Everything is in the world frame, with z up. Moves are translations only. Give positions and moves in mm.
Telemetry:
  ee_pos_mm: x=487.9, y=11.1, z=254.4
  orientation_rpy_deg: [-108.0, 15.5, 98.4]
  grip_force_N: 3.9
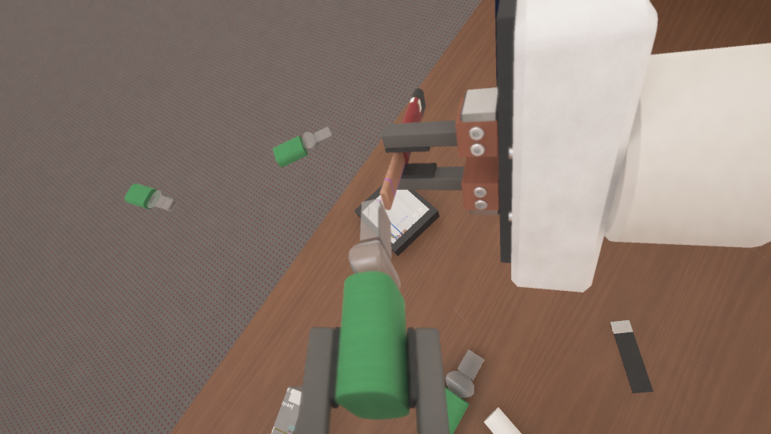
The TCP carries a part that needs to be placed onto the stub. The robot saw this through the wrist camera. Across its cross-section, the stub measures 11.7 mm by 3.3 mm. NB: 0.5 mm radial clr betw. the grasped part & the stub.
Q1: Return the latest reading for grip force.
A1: 3.9 N

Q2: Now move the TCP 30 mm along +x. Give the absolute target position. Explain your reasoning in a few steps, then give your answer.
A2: Now at x=487.9, y=11.1, z=254.4
Move by x=30.0, y=0.0, z=0.0
x: 487.9 + 30.0 = 517.9
y: 11.1 + 0.0 = 11.1
z: 254.4 + 0.0 = 254.4
Answer: x=517.9, y=11.1, z=254.4
